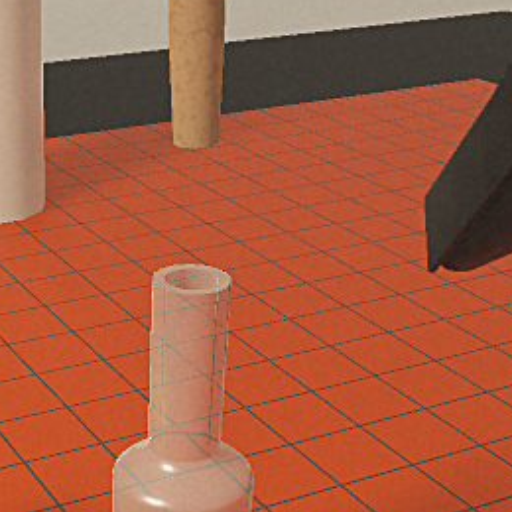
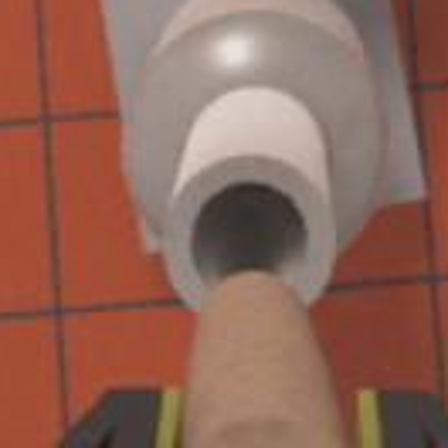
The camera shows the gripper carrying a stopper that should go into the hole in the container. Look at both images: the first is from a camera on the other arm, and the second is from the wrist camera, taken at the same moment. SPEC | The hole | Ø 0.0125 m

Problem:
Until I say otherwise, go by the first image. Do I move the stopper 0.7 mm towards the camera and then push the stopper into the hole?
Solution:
Not yet. Swing the stopper's rear end 2° right, pivoting on its tip. Then make that move, and slide it straight in.
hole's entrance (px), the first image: [191, 278]
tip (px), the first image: [196, 142]
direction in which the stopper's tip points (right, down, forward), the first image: [0.05, 0.86, 0.51]
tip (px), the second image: [253, 330]
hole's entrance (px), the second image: [249, 242]
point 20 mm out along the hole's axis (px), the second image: [245, 295]
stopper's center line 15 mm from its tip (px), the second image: [257, 382]
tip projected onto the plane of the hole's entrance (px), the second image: [257, 241]
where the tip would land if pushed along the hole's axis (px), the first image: [189, 277]
